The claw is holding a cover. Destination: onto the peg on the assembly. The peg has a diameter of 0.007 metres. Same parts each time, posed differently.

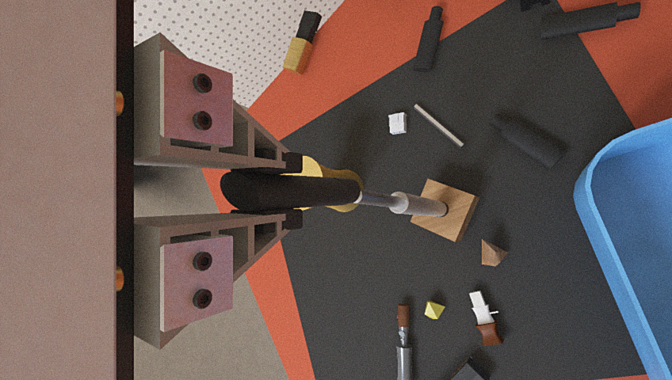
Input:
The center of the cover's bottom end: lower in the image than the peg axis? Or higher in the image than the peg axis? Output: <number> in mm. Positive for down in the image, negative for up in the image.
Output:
-1.7
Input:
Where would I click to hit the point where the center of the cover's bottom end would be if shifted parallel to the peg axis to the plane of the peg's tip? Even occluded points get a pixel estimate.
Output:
(354, 191)

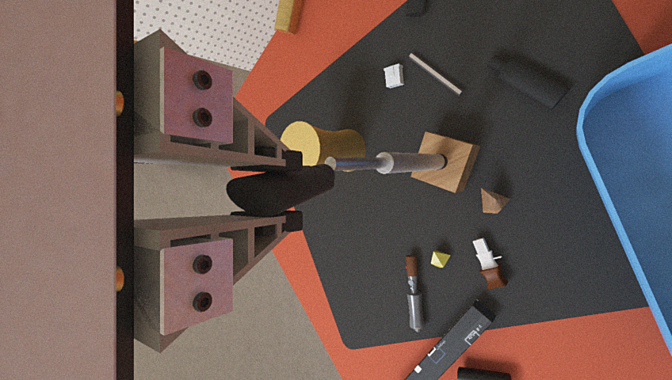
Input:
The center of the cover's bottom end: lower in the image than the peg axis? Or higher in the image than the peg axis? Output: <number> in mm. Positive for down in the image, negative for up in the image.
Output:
5.4
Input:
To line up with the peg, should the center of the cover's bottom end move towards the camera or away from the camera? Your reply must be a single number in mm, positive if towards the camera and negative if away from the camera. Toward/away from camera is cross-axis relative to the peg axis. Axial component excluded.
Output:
-0.5
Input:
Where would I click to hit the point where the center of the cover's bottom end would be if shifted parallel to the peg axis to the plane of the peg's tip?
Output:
(329, 175)

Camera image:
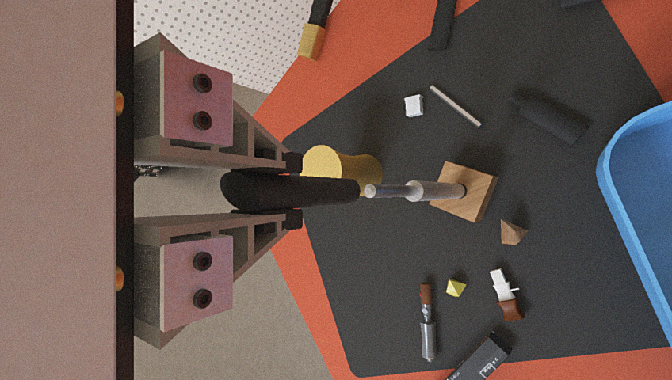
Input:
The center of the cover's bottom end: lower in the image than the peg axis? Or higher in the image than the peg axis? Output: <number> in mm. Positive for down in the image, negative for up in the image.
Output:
0.0
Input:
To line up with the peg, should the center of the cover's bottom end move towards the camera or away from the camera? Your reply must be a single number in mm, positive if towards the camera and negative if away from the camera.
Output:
0.0
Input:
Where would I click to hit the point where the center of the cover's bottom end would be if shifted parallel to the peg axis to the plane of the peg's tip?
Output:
(367, 191)

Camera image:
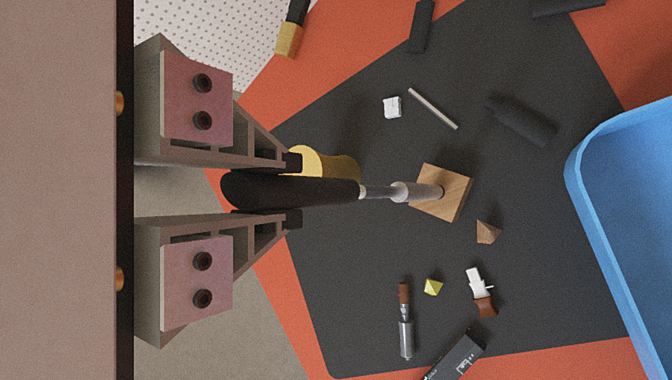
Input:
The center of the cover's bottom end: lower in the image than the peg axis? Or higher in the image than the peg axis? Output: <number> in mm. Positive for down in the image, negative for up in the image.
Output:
-0.4
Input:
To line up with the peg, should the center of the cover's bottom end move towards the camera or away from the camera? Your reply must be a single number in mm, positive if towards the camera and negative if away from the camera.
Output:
-1.9
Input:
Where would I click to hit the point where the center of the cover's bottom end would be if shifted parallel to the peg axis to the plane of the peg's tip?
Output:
(361, 191)

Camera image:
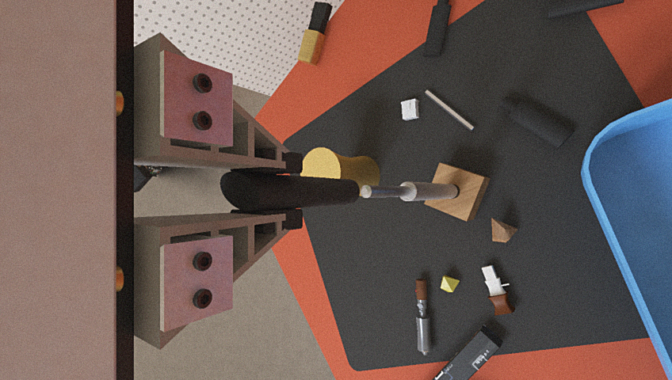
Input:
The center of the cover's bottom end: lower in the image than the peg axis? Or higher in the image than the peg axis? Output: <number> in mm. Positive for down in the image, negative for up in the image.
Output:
0.0
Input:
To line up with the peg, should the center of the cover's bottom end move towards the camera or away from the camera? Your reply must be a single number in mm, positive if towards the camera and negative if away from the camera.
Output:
-8.4
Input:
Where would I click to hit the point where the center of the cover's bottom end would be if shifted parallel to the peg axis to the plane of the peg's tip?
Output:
(378, 191)

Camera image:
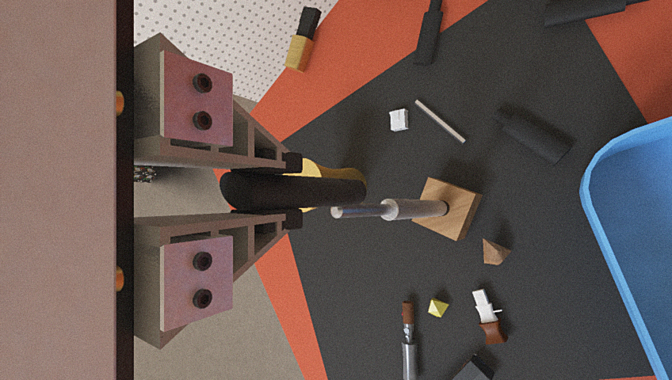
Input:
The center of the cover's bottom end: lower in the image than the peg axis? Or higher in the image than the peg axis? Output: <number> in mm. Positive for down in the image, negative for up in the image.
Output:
-8.8
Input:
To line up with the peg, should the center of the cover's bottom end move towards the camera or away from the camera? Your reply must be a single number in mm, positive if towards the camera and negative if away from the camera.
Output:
-12.3
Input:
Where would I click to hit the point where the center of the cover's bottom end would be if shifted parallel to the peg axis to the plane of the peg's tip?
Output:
(357, 192)

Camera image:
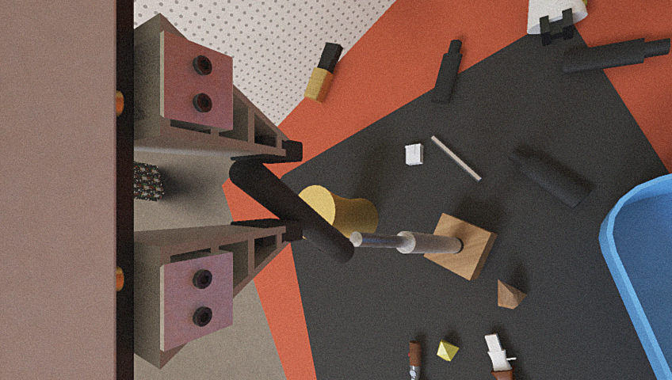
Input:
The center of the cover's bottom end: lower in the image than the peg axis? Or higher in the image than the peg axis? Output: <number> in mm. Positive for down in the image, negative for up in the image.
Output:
5.9
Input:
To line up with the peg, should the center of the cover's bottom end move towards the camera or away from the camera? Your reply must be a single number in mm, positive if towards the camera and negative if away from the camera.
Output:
-0.1
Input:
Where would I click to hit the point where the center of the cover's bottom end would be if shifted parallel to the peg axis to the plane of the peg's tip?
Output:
(353, 252)

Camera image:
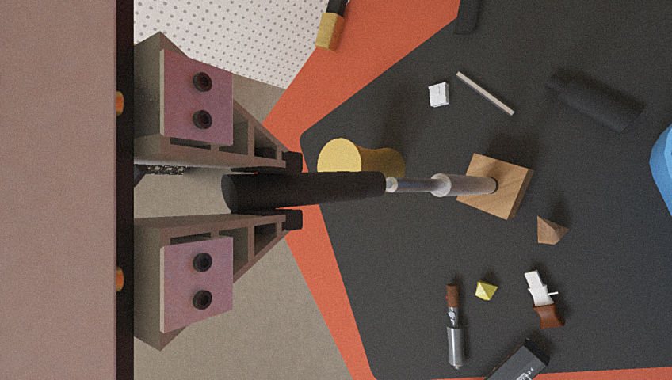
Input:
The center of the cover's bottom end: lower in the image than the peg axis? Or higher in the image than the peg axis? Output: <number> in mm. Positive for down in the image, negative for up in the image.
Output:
-0.2
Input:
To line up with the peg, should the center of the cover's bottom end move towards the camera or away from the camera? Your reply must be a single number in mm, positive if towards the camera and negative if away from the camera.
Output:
0.1
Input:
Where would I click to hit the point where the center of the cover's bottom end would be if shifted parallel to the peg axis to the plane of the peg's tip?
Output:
(388, 184)
